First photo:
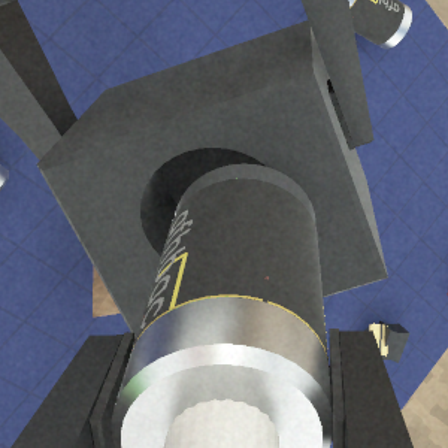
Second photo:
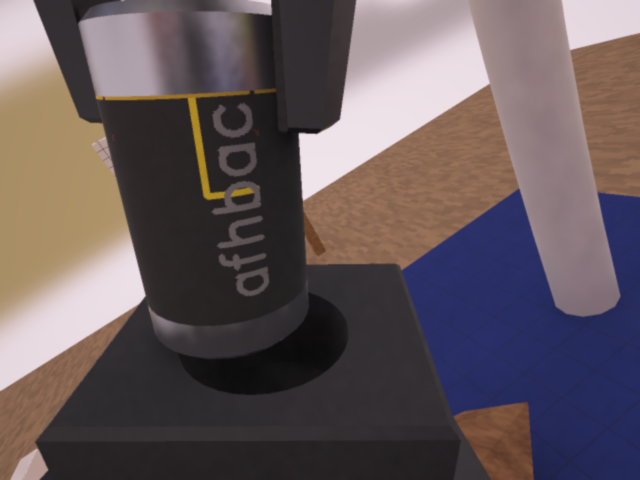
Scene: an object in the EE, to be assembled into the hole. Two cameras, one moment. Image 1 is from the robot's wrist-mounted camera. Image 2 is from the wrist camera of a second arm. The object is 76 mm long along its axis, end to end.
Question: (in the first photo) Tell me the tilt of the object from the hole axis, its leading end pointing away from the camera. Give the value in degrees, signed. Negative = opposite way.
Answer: -1

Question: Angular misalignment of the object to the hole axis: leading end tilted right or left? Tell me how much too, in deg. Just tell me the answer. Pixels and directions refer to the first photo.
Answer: 2° left

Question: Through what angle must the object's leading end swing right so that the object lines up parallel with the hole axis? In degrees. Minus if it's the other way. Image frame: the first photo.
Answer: 2
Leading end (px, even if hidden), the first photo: [246, 222]
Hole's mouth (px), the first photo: [216, 216]
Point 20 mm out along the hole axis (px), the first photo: [204, 261]
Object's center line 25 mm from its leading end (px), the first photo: [239, 284]
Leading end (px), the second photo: [234, 315]
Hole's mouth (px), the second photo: [265, 331]
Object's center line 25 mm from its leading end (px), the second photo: [220, 218]
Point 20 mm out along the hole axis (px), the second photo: [257, 257]
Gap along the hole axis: 0.003 m
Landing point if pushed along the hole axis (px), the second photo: [236, 324]
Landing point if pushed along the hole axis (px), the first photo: [247, 216]

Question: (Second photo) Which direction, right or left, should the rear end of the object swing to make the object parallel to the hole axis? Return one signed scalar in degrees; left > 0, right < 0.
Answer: -1
